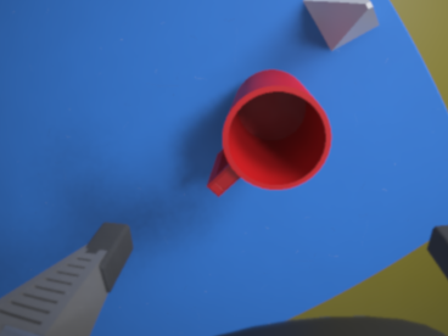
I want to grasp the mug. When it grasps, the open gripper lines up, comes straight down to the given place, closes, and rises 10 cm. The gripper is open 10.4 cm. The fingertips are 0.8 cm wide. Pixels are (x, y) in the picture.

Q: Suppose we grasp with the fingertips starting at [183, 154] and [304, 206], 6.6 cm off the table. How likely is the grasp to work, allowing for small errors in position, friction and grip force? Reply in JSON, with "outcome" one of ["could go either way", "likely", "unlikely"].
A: {"outcome": "likely"}
